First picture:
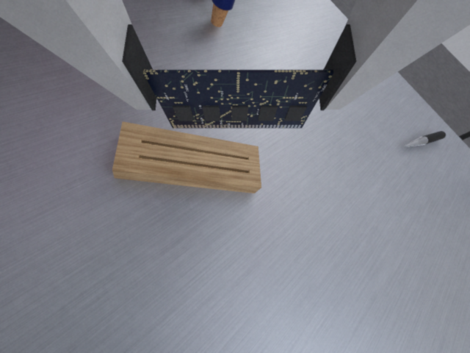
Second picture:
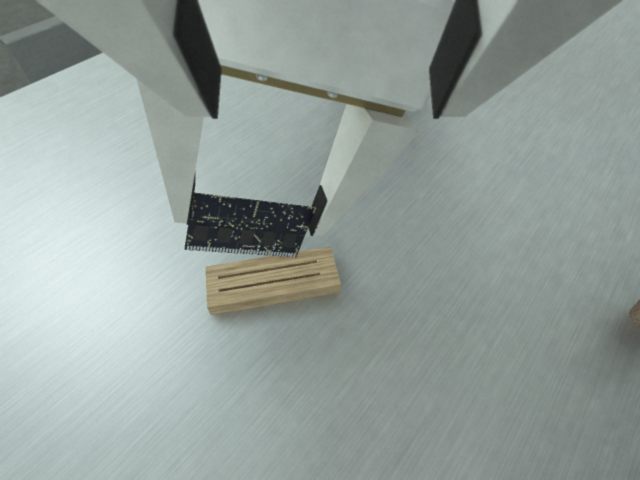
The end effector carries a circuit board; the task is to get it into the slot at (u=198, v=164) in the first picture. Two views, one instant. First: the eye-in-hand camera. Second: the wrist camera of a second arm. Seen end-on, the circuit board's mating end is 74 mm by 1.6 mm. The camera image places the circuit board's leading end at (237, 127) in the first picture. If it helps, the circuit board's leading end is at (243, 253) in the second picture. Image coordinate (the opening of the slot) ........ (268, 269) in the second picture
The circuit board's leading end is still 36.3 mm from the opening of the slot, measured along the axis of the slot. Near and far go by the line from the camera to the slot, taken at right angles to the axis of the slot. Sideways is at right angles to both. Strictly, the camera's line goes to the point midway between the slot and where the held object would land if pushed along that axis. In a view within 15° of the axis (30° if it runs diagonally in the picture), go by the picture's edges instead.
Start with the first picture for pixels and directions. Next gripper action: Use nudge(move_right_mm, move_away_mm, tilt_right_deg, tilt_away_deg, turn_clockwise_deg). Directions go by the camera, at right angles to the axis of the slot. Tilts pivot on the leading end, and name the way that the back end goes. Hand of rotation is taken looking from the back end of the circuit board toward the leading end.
nudge(-10.6, -12.9, 15, 16, 0)
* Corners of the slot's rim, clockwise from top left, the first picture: (141, 154), (247, 170), (247, 172), (140, 157)
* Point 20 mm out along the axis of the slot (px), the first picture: (205, 149)
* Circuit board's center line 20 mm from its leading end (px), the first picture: (237, 106)
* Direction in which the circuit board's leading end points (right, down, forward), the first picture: [0.00, 0.26, 0.96]
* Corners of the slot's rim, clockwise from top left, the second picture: (220, 275), (315, 260), (316, 262), (220, 278)
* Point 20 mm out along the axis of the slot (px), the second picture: (266, 254)
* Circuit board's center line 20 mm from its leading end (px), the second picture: (249, 230)
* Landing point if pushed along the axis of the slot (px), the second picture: (250, 281)
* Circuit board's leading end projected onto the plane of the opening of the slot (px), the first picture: (219, 157)

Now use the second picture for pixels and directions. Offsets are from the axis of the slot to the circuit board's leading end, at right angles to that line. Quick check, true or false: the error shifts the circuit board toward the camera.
True

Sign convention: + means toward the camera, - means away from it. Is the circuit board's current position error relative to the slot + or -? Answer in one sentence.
The error is +.
